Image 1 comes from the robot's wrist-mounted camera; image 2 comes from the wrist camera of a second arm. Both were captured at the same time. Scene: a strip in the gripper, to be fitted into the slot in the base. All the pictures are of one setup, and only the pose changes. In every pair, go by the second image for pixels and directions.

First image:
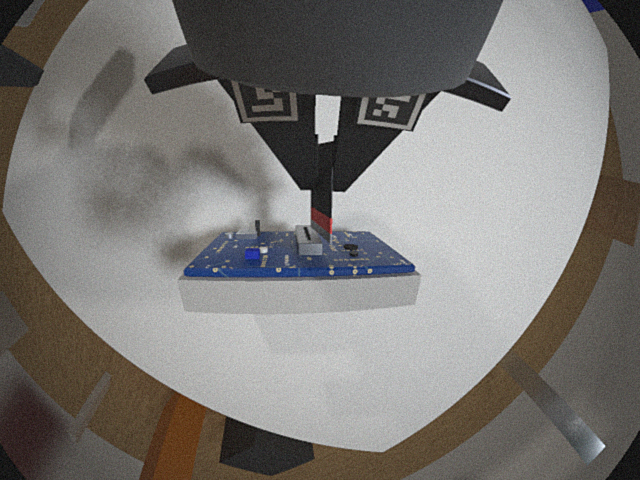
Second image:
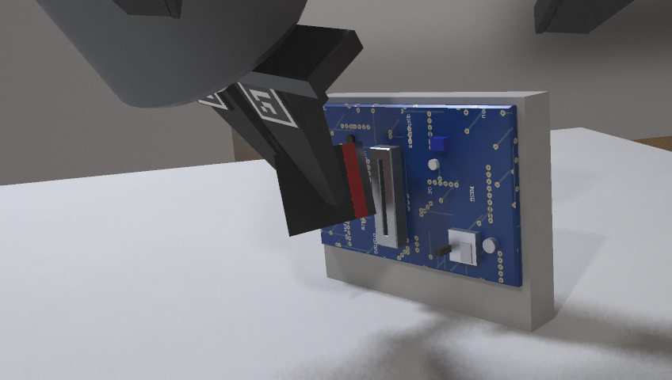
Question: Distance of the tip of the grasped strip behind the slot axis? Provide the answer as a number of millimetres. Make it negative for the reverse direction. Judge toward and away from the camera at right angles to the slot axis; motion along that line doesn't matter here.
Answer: 2.8
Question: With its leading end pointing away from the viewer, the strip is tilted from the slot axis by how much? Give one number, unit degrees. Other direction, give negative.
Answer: 3
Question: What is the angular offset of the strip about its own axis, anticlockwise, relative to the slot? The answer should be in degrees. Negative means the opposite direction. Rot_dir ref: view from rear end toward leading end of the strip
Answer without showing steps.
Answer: 12
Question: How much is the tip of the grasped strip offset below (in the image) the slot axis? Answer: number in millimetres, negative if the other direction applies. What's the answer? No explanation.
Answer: -7.9
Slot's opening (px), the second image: (382, 198)

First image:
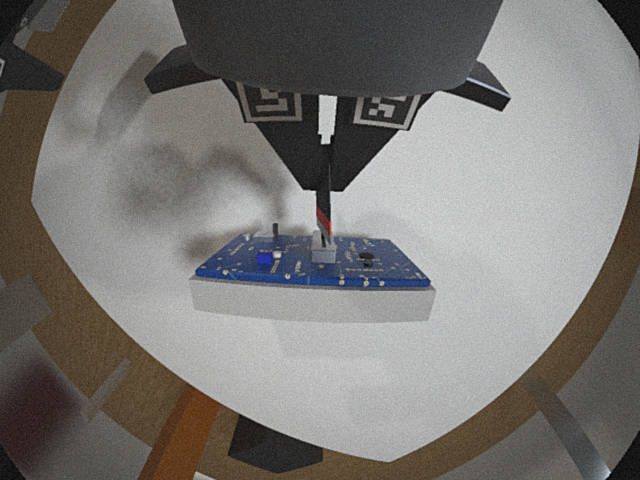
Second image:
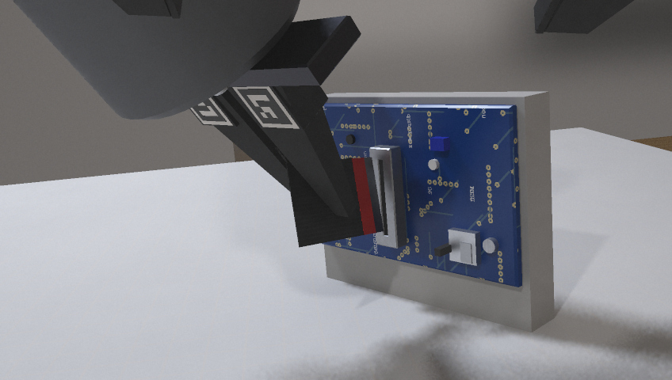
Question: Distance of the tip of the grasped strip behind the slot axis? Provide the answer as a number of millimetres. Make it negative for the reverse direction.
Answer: -0.7
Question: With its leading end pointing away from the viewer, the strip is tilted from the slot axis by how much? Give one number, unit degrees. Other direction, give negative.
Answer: 7
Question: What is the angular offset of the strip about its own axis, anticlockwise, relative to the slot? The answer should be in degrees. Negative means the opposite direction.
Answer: 13
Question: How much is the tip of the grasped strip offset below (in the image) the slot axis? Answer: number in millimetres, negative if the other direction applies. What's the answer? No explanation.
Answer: -1.9
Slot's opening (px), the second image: (382, 198)
